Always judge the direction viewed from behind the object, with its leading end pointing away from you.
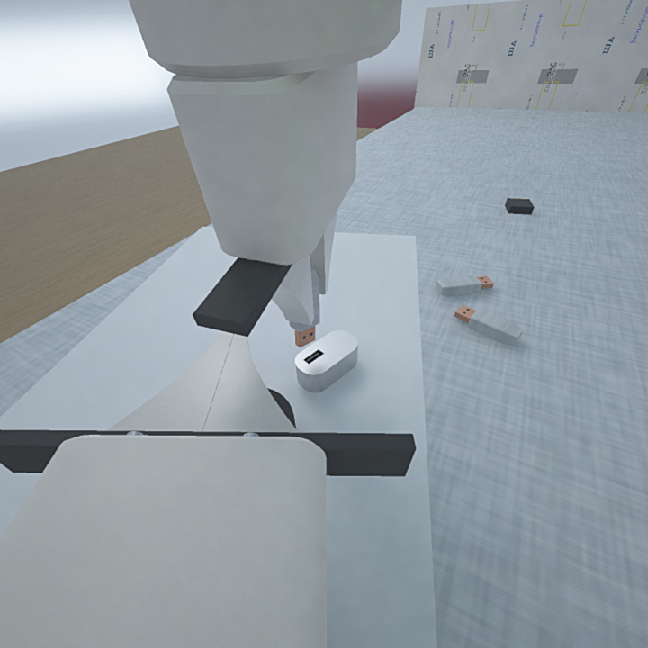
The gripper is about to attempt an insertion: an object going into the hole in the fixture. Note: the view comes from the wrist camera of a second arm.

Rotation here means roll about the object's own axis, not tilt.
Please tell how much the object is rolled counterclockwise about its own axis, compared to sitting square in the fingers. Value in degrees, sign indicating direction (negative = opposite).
-27

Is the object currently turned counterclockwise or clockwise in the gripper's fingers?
clockwise
